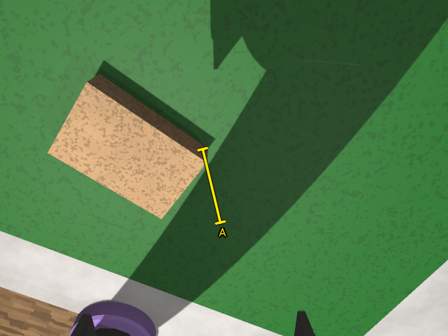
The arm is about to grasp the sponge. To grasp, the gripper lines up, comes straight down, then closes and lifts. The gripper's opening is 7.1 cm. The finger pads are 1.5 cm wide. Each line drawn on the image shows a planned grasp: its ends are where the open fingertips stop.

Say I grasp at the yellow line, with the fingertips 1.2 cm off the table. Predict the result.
A finger hits the sponge on the way in.
